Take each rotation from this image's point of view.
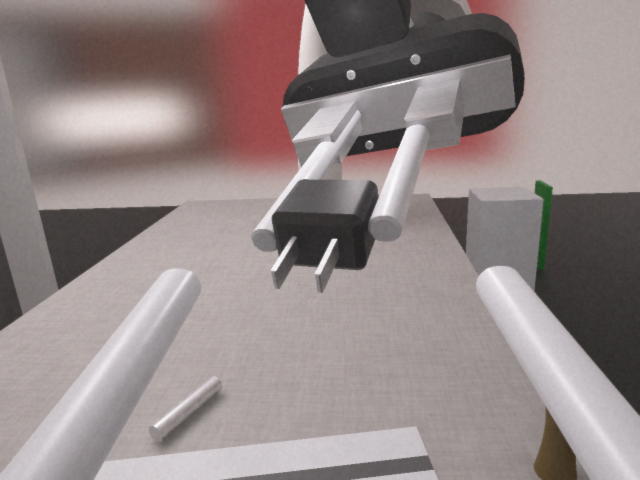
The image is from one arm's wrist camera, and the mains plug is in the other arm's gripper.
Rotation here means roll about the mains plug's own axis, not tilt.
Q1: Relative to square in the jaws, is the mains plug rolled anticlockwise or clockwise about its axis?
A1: Clockwise
